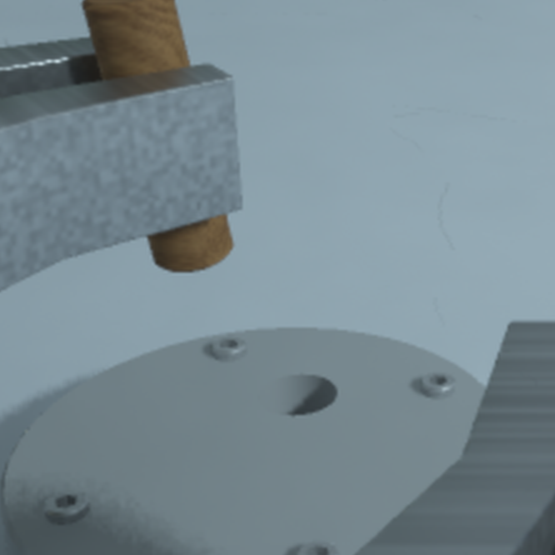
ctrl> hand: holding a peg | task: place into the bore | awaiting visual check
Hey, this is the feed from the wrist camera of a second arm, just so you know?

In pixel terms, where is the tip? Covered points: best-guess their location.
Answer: (194, 255)
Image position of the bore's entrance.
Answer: (297, 394)
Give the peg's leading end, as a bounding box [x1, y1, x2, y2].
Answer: [159, 238, 229, 272]
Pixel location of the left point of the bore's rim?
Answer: (257, 398)
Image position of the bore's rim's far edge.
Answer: (295, 374)
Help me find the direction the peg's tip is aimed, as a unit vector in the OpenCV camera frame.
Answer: [0.06, 0.85, 0.52]
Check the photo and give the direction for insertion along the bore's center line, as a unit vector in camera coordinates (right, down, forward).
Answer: [-0.05, 0.89, 0.46]
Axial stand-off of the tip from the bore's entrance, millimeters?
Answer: 30.8 mm
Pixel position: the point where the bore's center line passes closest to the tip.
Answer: (285, 217)
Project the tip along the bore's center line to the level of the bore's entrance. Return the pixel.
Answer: (214, 440)
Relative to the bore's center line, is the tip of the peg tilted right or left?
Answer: right
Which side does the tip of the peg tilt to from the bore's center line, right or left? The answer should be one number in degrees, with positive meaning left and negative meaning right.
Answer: -7
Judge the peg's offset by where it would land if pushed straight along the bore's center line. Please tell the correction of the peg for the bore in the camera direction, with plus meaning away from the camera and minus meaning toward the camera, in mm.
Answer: +10.7 mm
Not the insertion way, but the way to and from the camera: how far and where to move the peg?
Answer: 10.7 mm farther from the camera
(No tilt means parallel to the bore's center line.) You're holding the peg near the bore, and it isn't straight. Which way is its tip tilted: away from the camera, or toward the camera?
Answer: away
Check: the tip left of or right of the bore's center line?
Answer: left
